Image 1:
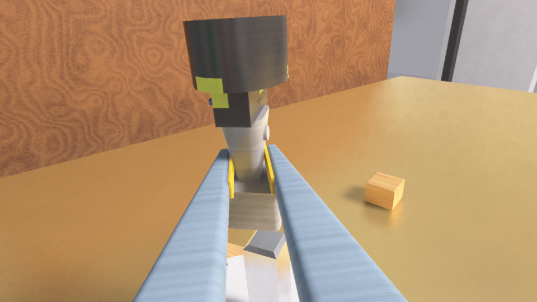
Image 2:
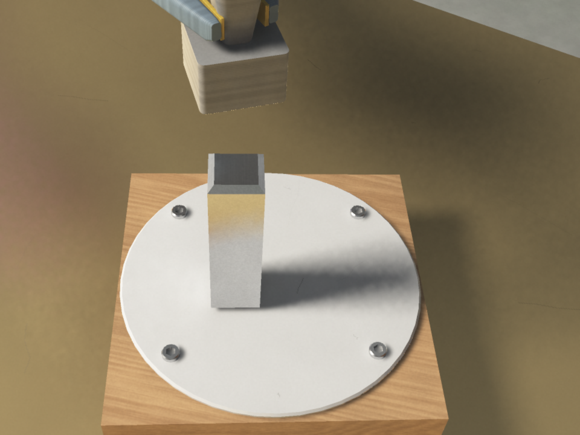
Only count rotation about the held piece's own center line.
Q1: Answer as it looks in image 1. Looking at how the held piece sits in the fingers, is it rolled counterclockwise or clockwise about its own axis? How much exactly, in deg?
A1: 15° clockwise
